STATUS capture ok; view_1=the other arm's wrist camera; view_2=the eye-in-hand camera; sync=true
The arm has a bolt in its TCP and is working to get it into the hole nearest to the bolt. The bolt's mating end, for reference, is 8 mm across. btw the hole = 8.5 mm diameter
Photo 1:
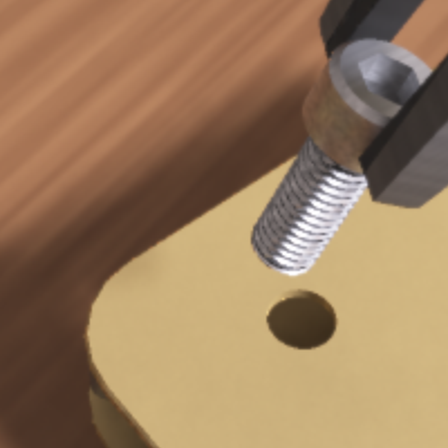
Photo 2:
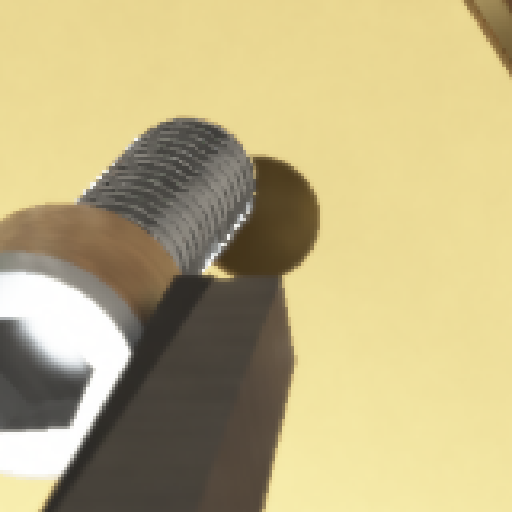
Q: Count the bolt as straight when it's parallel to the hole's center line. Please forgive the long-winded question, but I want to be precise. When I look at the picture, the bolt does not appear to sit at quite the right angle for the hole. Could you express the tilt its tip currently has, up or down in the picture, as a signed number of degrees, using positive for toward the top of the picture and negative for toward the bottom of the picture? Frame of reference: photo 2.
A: +18°
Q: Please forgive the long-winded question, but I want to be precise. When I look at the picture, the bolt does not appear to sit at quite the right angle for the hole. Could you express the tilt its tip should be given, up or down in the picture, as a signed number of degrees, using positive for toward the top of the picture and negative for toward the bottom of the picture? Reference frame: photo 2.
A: -18°
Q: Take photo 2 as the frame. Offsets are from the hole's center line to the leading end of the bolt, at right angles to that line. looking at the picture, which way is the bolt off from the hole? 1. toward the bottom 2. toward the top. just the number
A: 2
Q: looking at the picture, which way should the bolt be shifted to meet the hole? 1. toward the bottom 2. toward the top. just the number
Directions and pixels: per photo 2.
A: 1
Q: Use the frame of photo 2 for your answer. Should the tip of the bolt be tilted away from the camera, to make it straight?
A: Yes
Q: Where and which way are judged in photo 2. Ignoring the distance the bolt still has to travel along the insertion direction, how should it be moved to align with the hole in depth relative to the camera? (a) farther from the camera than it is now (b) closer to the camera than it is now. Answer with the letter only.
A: a
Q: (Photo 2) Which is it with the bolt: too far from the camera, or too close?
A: Too close to the camera, 0.8 mm.
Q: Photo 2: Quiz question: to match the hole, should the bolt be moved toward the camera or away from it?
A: Away from it
